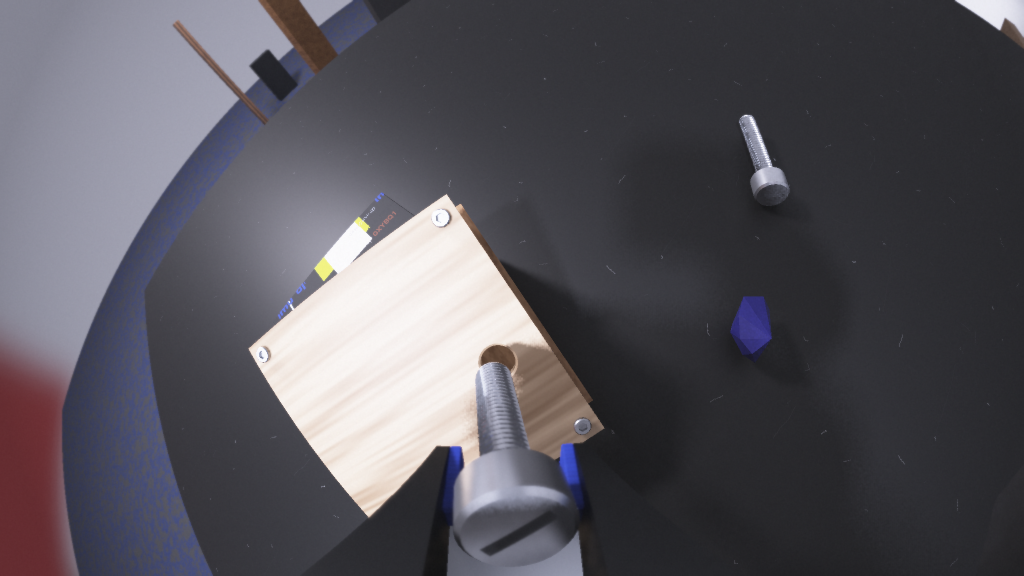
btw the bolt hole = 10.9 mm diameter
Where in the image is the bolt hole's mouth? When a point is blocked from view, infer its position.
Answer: (498, 362)

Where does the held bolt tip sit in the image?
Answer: (493, 377)

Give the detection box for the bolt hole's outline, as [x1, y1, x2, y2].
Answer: [480, 345, 515, 379]

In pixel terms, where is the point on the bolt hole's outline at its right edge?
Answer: (515, 362)

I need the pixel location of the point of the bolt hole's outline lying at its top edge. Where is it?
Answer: (497, 345)

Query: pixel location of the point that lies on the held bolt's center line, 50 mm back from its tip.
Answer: (515, 516)

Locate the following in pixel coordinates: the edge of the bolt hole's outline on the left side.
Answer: (480, 362)

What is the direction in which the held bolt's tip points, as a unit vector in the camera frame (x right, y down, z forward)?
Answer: [-0.11, -0.22, 0.97]

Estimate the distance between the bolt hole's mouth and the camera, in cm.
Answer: 11.8 cm

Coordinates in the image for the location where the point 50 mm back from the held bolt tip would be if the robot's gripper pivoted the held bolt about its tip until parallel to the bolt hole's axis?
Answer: (480, 468)

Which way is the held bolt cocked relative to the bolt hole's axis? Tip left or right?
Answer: left

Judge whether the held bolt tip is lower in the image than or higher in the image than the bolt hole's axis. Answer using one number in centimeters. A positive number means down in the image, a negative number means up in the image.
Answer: 0.05

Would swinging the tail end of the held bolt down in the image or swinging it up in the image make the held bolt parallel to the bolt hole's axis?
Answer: up

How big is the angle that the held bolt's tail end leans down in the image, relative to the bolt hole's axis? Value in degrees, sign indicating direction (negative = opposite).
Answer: 11
